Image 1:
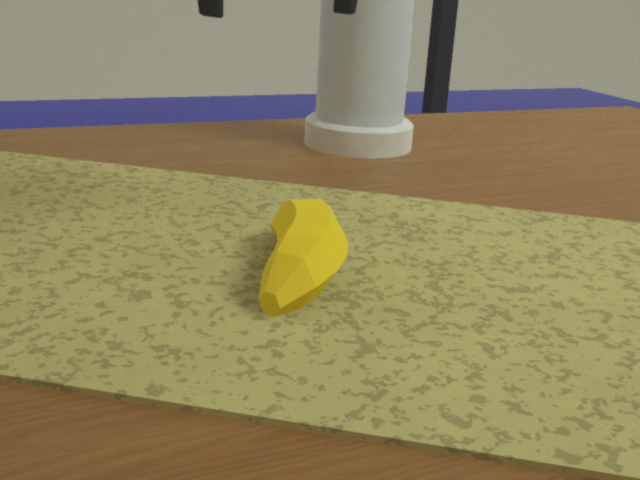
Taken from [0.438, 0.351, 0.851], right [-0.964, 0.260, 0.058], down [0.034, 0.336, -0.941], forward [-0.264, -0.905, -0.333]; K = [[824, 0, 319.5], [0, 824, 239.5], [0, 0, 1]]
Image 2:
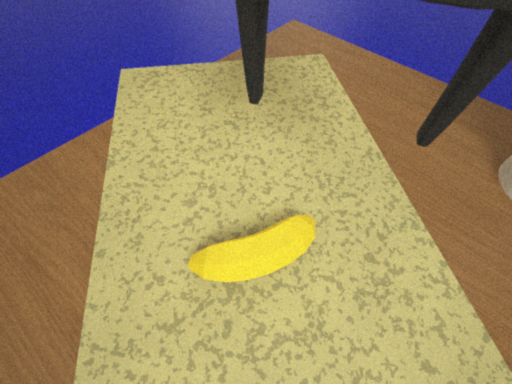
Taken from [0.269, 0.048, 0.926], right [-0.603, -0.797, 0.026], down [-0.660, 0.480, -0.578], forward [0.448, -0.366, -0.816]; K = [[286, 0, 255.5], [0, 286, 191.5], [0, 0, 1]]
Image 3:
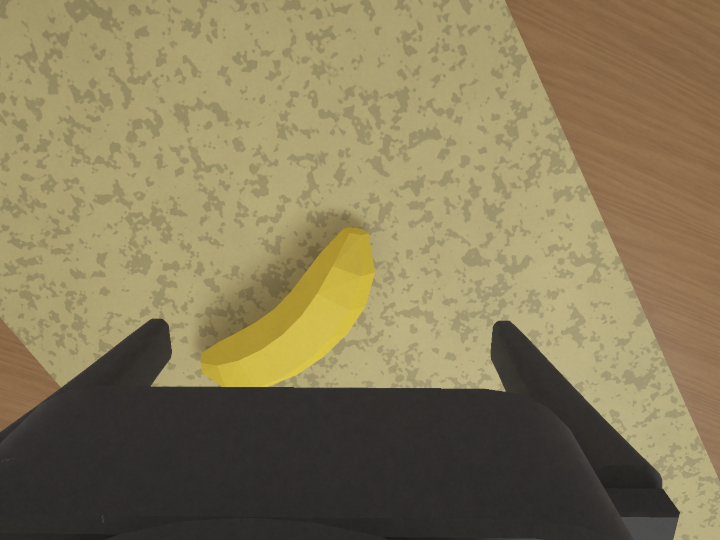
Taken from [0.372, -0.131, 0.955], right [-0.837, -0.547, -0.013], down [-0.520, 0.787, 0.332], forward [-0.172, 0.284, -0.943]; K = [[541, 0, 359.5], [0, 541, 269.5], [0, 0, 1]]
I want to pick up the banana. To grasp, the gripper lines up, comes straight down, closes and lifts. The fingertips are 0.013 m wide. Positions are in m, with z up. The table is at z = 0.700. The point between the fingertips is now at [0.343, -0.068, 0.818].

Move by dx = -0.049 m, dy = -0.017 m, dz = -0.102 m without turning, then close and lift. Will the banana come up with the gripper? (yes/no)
no
